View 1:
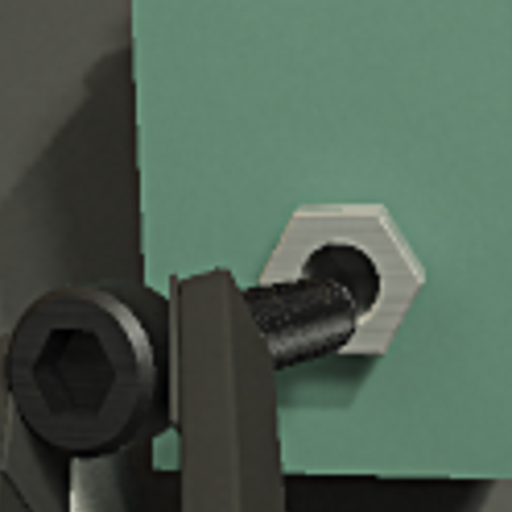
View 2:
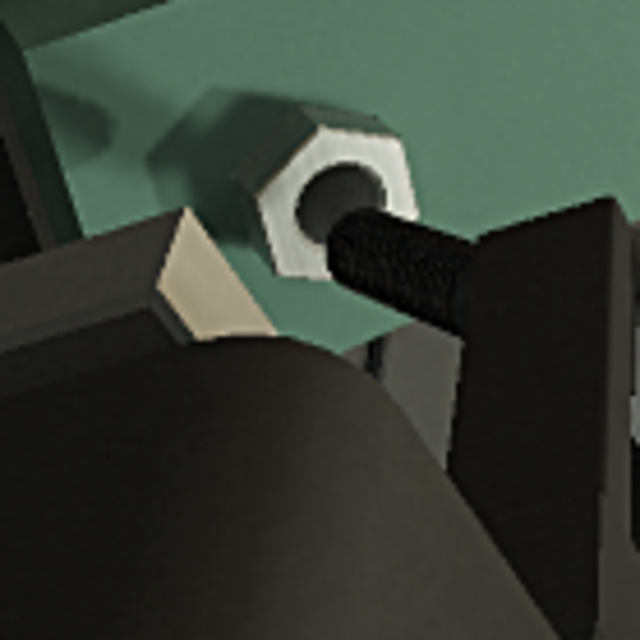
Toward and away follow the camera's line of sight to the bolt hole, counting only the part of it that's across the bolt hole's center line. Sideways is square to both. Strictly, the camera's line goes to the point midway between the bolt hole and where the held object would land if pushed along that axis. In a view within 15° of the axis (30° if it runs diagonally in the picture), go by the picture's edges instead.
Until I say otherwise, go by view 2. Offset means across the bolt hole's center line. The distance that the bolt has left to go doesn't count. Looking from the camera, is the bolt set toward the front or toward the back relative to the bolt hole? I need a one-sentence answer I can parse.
It is set toward the front.
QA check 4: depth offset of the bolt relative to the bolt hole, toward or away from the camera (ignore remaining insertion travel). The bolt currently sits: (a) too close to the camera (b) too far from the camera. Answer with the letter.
a
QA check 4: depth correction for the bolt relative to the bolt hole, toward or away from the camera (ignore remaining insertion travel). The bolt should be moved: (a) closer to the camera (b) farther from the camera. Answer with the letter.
b
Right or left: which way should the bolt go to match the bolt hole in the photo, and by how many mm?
Right, 1.4 mm
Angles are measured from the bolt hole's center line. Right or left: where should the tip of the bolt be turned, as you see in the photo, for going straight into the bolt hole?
right
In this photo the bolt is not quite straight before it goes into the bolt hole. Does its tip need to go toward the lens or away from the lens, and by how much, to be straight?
Toward the lens, 10°
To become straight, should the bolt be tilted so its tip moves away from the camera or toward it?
It should be tilted so its tip moves toward the camera.
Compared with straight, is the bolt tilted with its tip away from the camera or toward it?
It's tilted with its tip away from the camera.
